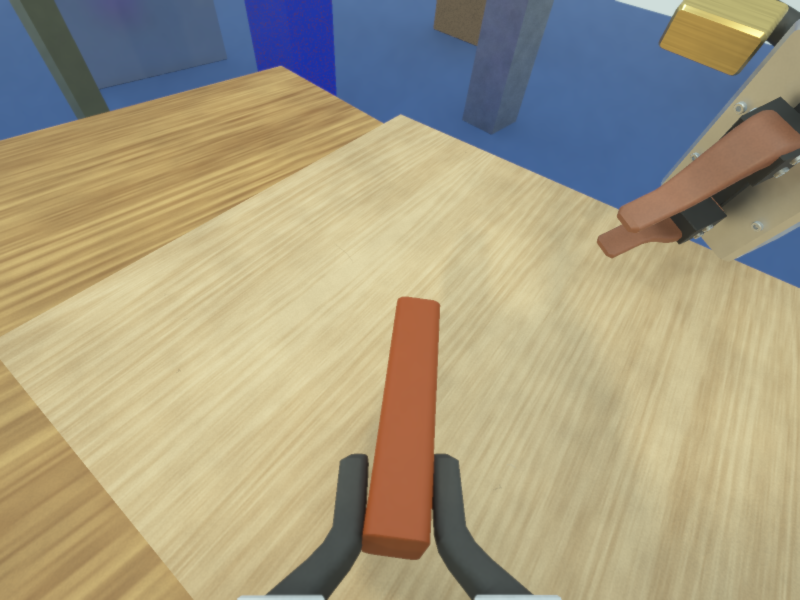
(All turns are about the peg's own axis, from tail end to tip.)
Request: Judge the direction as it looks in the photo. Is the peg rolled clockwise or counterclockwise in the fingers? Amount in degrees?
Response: 5° clockwise

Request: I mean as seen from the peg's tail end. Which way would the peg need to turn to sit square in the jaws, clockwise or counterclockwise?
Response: counterclockwise

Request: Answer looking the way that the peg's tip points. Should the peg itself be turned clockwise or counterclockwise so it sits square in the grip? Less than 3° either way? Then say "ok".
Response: counterclockwise

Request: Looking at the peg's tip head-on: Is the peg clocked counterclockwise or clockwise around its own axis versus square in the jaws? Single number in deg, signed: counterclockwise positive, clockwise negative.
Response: 5
